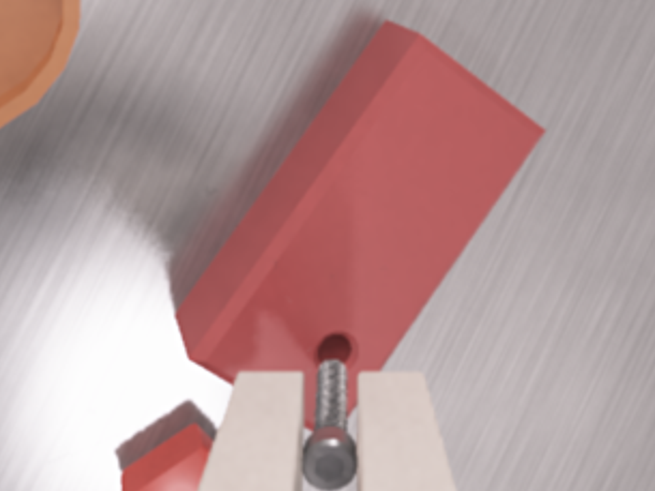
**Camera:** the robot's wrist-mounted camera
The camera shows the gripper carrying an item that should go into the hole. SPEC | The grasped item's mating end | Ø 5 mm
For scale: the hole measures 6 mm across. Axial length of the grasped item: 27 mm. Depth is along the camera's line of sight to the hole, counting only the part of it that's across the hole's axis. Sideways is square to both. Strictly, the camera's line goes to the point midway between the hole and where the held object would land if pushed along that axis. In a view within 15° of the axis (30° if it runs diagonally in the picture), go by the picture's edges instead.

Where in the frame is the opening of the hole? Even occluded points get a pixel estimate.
x=336, y=353
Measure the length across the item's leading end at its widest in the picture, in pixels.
29
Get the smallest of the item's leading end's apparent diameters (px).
28
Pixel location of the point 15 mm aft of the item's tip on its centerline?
x=330, y=422
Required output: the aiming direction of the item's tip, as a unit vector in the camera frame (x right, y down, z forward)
[-0.03, -0.11, 0.99]
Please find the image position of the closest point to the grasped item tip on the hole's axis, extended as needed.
x=341, y=362
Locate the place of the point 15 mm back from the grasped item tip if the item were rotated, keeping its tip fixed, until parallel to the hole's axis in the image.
x=359, y=419
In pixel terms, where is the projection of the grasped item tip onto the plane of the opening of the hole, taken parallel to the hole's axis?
x=327, y=364
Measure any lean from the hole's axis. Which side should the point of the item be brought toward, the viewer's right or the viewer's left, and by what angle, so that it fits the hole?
The viewer's left, 15°
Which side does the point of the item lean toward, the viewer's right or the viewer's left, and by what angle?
The viewer's right, 15°
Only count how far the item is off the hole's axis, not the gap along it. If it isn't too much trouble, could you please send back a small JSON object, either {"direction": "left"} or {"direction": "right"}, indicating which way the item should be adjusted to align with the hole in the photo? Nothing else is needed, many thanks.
{"direction": "right"}
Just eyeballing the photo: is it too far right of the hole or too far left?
It's too far left.
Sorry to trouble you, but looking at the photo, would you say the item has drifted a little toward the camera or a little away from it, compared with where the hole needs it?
away
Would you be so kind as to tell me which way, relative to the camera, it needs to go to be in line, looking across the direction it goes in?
Toward the camera
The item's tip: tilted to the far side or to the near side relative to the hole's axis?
far side
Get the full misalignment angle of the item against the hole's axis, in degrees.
17
